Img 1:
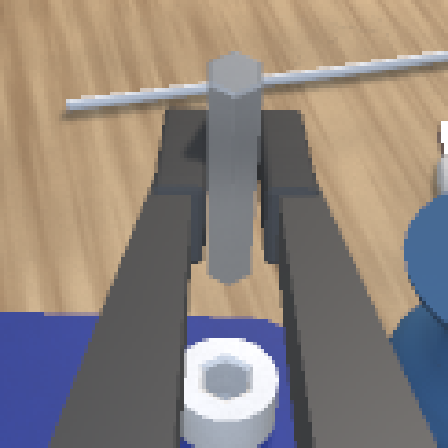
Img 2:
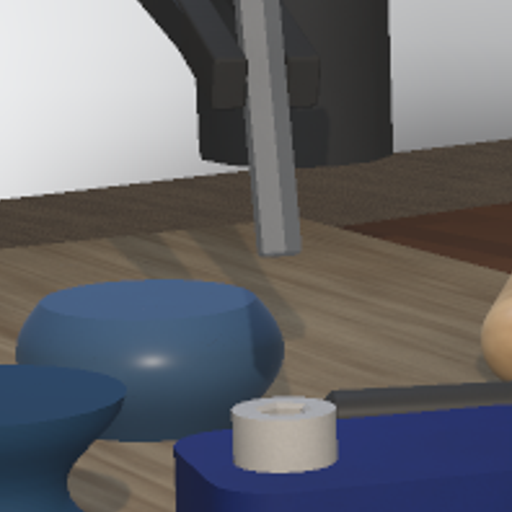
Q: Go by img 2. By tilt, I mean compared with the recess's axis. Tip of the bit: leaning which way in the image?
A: Right
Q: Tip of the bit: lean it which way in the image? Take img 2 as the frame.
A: Left
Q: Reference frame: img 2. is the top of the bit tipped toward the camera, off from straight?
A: no
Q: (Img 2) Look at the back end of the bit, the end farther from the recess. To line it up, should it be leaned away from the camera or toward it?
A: Toward it
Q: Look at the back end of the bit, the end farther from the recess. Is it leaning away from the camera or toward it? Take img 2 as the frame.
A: Away
